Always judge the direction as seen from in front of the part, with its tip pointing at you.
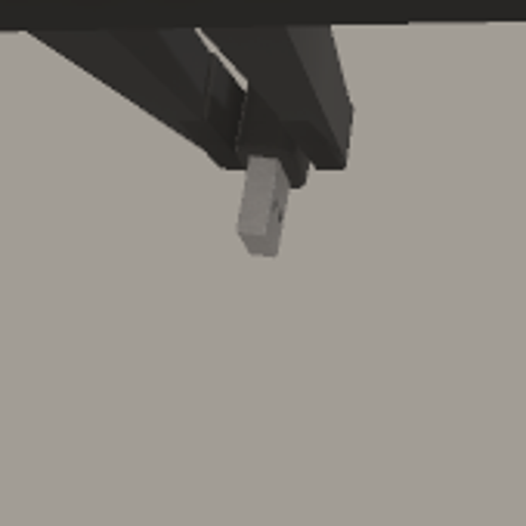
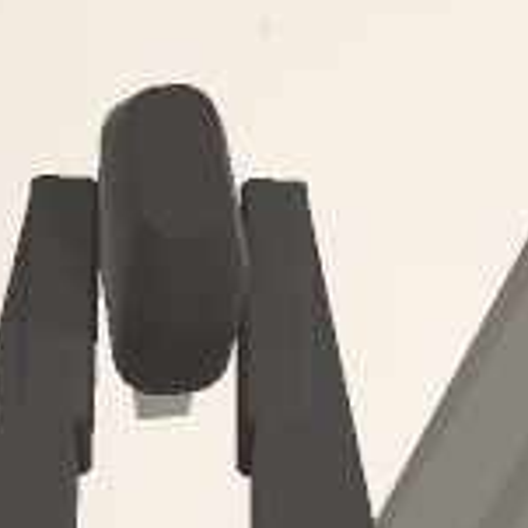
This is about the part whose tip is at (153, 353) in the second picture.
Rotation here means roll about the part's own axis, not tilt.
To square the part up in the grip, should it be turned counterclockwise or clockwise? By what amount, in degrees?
counterclockwise, 9°
